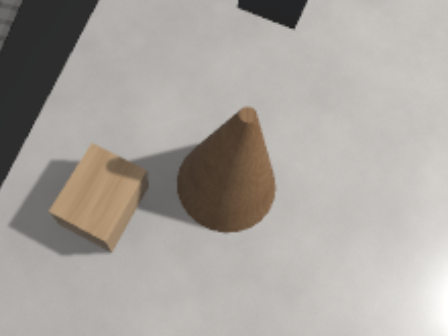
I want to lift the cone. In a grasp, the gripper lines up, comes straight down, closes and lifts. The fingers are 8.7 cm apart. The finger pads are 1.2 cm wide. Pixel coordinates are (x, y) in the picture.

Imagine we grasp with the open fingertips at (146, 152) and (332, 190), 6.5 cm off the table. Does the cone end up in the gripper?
No
